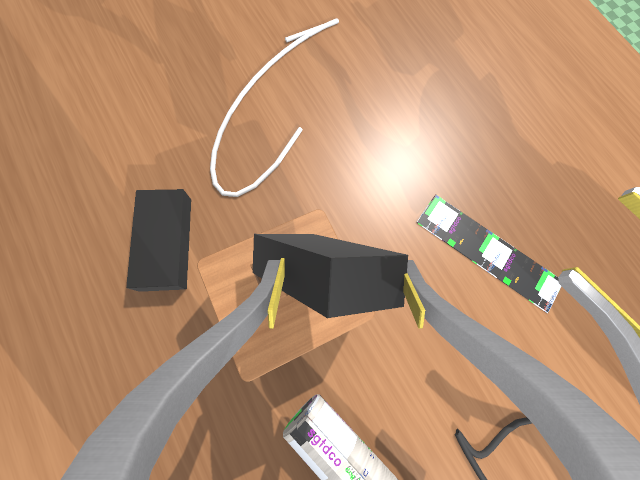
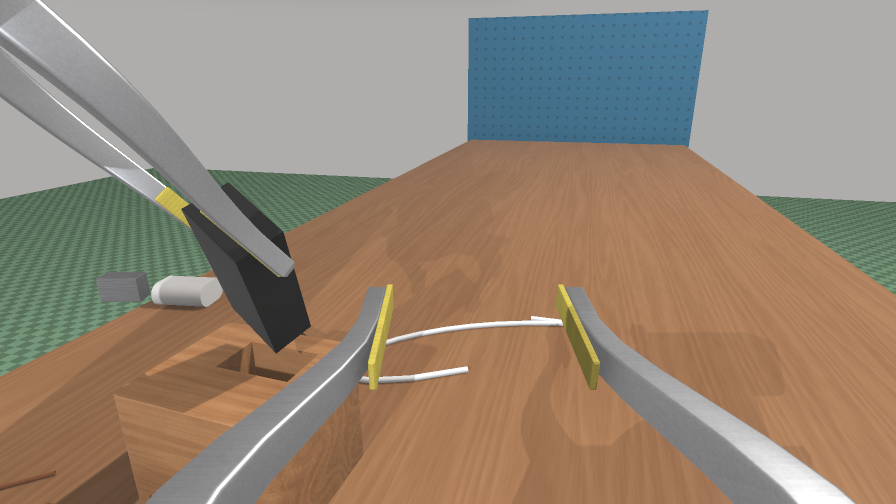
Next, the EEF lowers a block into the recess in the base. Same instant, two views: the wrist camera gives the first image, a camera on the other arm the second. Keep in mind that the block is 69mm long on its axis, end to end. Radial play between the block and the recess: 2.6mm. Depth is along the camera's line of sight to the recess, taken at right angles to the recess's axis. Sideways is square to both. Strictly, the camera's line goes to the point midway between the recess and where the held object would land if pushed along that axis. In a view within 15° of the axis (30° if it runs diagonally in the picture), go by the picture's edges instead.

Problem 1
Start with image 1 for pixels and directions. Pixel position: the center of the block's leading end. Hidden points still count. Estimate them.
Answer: (283, 252)

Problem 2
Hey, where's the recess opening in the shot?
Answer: (290, 270)

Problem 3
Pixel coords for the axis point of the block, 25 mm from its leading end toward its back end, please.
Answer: (307, 261)

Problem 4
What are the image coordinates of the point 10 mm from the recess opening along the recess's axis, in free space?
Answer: (289, 266)

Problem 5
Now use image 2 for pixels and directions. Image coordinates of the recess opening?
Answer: (268, 360)

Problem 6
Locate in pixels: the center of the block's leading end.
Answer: (271, 317)

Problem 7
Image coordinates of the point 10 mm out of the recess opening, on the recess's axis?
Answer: (265, 341)

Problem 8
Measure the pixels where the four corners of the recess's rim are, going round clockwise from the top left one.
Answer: (215, 366), (251, 341), (318, 354), (287, 382)

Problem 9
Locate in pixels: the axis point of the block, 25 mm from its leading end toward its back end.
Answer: (259, 287)

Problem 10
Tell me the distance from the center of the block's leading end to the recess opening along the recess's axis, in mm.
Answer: 18.7

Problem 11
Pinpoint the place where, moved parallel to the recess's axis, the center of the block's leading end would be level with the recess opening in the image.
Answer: (276, 353)

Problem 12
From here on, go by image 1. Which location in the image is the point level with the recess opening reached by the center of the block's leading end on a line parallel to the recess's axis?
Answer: (285, 260)

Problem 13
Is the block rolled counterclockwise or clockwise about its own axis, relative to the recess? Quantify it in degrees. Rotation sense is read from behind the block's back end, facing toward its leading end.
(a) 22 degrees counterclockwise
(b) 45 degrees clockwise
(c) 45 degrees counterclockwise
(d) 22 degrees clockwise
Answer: d

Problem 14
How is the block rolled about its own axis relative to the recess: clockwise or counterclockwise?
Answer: clockwise

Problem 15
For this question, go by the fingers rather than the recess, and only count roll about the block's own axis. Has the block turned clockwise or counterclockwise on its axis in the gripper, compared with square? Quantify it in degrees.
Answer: 4 degrees clockwise

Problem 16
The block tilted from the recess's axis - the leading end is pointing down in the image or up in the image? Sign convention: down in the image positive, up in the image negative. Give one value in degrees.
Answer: -20

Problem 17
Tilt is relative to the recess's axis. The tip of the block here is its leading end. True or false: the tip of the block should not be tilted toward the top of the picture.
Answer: True

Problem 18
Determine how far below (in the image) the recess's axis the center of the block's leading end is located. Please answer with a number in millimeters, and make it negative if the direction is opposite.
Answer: -5.5

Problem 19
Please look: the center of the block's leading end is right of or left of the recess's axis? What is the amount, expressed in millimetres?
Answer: 3.0 mm left

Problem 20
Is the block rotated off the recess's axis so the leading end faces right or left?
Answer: left

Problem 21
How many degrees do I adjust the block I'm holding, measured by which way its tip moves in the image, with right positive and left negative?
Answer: 27°
